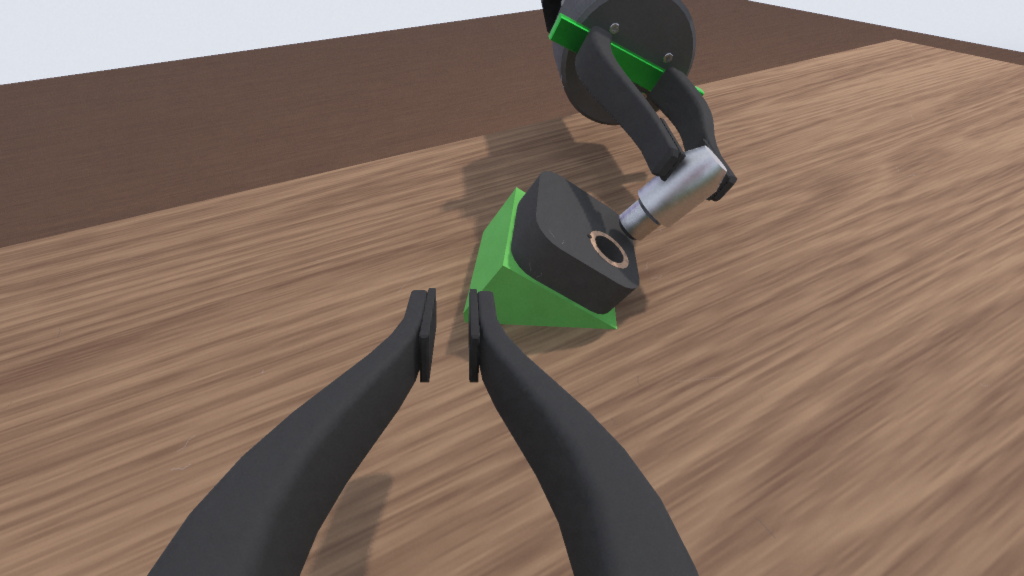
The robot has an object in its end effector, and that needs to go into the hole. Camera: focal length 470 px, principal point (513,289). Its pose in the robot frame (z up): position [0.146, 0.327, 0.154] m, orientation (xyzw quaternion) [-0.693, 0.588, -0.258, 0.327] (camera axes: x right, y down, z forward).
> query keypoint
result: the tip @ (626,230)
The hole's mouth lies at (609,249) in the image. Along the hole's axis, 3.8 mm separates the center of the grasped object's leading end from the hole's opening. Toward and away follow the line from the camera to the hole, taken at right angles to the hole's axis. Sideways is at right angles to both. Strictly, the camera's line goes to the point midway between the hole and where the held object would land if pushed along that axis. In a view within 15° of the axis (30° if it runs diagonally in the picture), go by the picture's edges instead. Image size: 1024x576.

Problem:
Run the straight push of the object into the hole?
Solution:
No. Tilt the object's tail end 6° up in the image and 4° closer to the camera, pivoting on its tip. Shift the object 16.3 mm closer to the camera. Then guide it straight in.
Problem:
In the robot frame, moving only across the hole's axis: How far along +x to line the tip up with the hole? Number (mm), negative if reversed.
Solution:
-15.1
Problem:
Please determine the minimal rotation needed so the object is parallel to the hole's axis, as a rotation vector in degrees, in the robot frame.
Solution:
[-7, -1, -1]
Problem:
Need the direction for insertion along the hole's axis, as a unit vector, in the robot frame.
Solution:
[-0.05, 0.56, -0.83]
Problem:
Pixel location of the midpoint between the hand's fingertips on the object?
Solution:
(696,179)
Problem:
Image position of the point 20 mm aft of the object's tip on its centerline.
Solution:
(666,198)
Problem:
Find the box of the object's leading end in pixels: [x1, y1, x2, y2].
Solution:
[618, 221, 634, 239]
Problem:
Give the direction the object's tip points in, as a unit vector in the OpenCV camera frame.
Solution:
[-0.64, 0.56, 0.53]
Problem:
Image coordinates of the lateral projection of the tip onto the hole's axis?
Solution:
(616,242)
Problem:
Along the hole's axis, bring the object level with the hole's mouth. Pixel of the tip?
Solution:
(620,236)
